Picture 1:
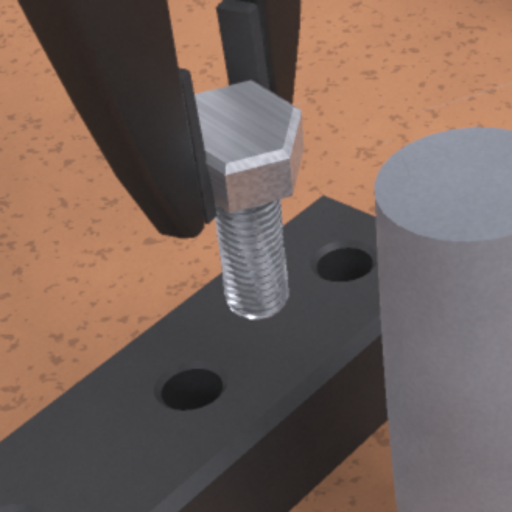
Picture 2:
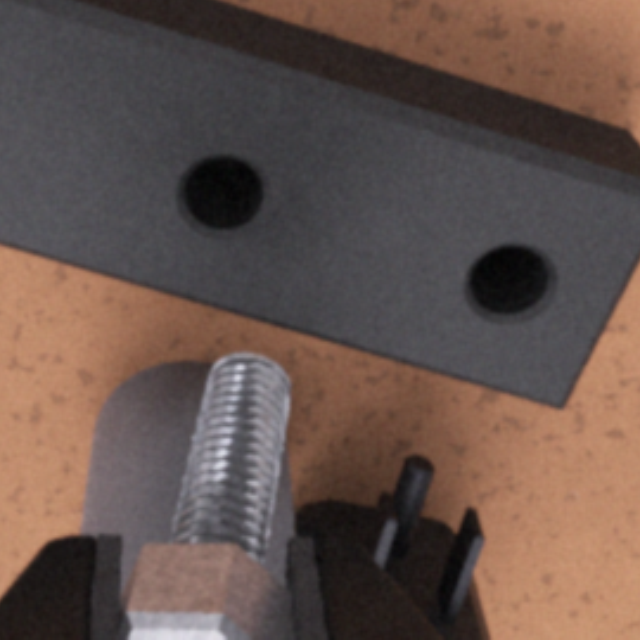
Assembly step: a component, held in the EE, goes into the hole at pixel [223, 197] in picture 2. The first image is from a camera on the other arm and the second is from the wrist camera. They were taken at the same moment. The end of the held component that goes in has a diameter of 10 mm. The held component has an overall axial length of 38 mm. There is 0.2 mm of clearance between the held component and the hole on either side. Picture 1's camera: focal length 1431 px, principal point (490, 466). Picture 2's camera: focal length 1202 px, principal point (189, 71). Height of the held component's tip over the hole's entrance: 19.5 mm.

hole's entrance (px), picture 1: (190, 385)
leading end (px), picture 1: (257, 296)
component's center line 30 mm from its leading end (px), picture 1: (242, 161)
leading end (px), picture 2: (250, 381)
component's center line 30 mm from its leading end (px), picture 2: (206, 604)
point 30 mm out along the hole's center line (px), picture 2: (225, 323)
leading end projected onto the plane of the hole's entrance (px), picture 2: (246, 295)
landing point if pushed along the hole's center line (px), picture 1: (276, 387)
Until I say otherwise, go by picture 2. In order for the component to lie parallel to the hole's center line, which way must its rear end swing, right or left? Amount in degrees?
right, 10°
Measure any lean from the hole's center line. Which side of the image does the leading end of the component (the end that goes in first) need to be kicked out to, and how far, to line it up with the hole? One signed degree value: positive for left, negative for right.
10°
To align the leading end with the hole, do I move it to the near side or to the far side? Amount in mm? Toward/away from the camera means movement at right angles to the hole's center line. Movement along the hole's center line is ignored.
near side, 14.5 mm
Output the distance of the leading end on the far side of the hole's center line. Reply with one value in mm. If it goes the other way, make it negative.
14.5
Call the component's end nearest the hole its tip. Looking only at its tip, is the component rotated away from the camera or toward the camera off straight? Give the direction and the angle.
Toward the camera, 10°
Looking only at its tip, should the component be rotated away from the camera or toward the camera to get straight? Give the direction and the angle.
Away from the camera, 10°
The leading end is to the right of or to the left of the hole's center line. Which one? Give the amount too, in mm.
right, 2.6 mm
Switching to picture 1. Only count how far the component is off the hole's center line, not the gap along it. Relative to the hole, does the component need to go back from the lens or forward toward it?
Back from the lens, 5.5 mm.
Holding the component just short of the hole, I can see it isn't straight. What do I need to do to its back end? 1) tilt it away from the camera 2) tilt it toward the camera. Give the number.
1
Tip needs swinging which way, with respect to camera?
Toward the camera.
